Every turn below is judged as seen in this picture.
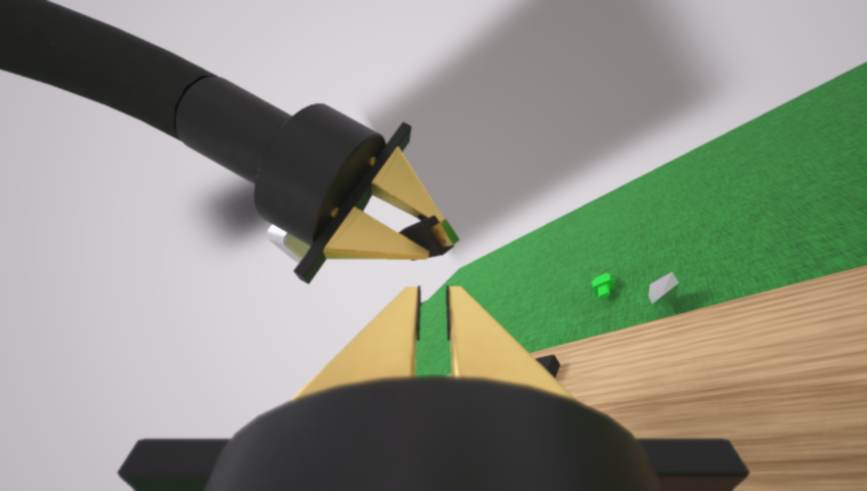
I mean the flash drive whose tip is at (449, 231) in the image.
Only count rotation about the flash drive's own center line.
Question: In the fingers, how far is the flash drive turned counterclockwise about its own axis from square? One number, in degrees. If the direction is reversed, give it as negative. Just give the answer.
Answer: -20
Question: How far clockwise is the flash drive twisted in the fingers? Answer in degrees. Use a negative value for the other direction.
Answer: 20
